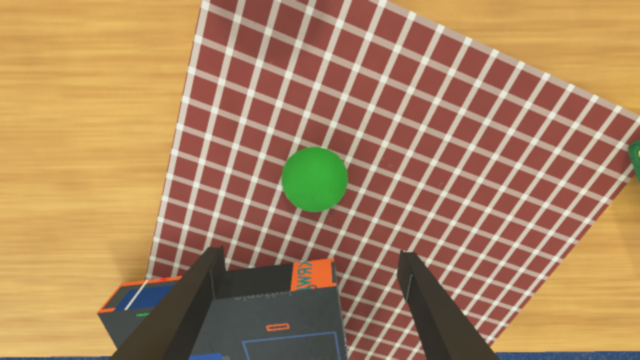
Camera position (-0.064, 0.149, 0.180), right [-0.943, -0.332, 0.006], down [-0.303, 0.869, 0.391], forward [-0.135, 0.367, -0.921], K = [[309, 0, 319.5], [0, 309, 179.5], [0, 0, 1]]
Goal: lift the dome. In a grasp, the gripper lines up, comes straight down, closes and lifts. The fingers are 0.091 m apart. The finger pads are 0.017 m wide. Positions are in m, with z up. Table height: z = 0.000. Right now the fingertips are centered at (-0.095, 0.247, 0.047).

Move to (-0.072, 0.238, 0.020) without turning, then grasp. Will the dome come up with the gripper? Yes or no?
No
